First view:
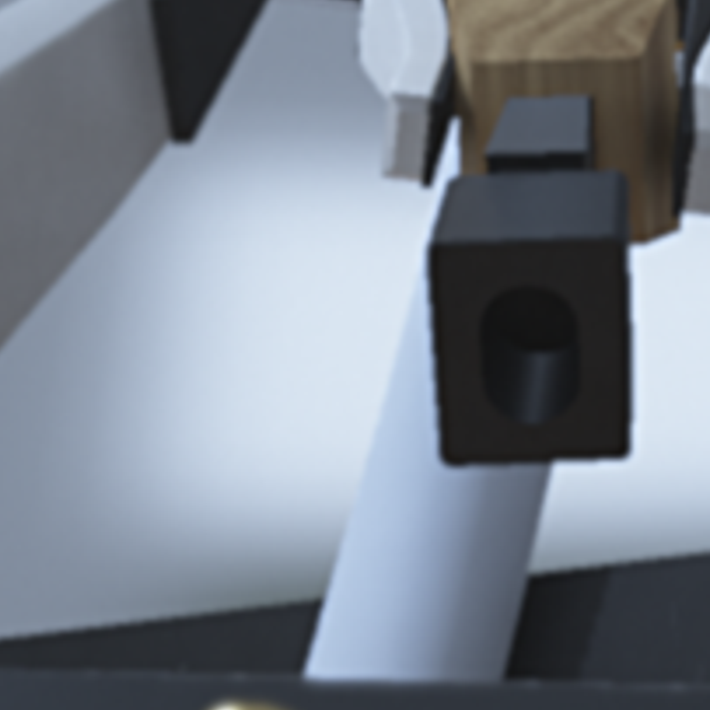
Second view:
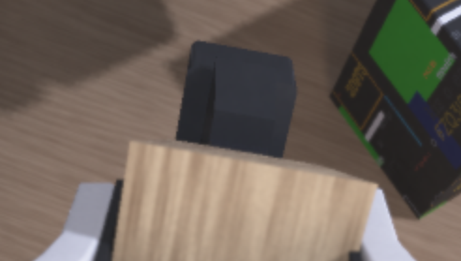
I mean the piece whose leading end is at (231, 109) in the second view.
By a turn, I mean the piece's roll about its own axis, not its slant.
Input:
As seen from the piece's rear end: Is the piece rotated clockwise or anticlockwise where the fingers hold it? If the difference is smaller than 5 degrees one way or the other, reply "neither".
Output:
clockwise
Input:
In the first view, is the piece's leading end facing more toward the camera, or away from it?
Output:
toward
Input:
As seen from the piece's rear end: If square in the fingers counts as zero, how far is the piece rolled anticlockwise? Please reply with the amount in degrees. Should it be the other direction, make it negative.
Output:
-9
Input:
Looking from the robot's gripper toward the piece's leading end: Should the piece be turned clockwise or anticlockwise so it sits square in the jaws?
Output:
anticlockwise
